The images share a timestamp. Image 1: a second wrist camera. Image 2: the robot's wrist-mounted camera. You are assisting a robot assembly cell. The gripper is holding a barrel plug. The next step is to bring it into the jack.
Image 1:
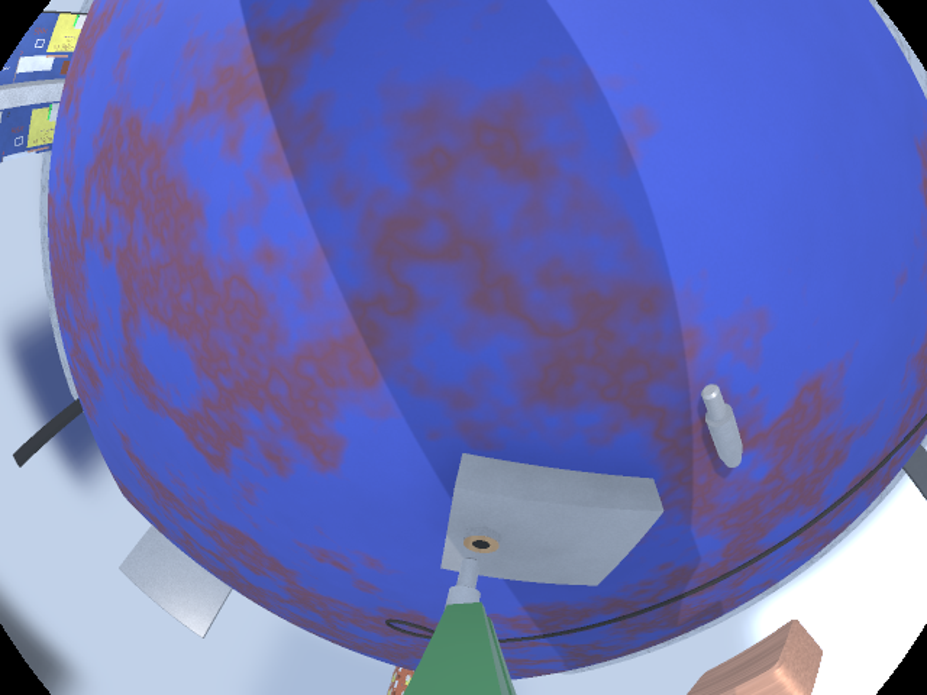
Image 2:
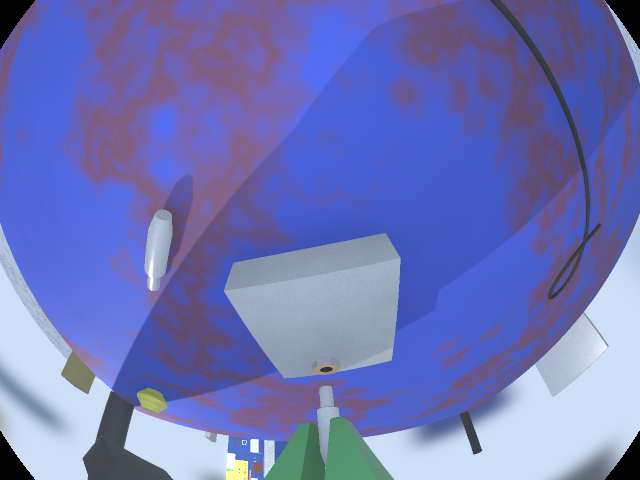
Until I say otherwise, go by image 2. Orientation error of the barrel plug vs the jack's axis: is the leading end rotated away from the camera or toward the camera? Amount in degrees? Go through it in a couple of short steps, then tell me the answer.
If it were straight, the barrel plug would be seen about 69° from end-on
It's seen about 70° from end-on
Its tail end leans 70 - 69 = 1° away from the camera, so its leading end points toward the camera
Answer: toward, 1 degree

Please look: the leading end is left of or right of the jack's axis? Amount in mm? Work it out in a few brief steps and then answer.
Leading end at (325, 386), jack at (326, 369)
Gap along the axis ≈ 7.4 mm
Pushed straight in, it lands at (324, 372)
Its miss has a component of 2.7 px left
Scale that way ≈ 2.25 px/mm
Offset = 2.7 / 2.25 = 1.2 mm
Answer: left, 1.2 mm

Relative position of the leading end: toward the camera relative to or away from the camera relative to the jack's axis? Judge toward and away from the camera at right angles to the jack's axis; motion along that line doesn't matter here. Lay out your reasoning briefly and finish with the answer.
Image 2: leading end at (325, 386), jack at (326, 369)
Image 1: leading end at (471, 560), jack at (481, 544)
Let g be the gap along the axis, d the offset away from image 2's camera, and s the offset to the right in image 2
s ≈ -1.2 mm
In image 2 it looks 7.7 mm out along the axis: 0.9 g + 0.43 d = 7.7
In image 1 it looks -2.2 mm across the axis (right is positive): -0.98 d - 0.21 s = -2.2
Solving: g = 7.4 mm, d = 2.5 mm
Answer: away

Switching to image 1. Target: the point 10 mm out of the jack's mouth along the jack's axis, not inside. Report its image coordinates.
(477, 571)

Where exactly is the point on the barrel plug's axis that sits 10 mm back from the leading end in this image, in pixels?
(465, 589)

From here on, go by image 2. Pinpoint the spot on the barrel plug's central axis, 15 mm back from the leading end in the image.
(328, 418)

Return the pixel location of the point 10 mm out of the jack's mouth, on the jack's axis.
(328, 389)

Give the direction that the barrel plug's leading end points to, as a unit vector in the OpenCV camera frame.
[-0.07, -0.55, 0.83]

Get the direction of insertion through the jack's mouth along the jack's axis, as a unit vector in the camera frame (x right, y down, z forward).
[-0.08, -0.53, 0.84]

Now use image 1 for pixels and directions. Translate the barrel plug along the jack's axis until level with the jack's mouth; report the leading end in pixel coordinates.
(474, 541)
